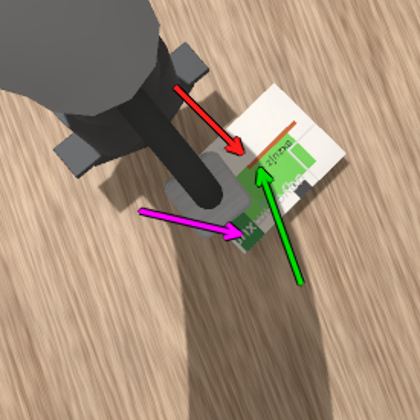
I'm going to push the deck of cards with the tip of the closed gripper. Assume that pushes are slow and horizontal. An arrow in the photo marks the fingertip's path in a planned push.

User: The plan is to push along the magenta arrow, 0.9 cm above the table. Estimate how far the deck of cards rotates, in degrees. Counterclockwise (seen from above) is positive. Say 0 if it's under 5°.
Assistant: 20
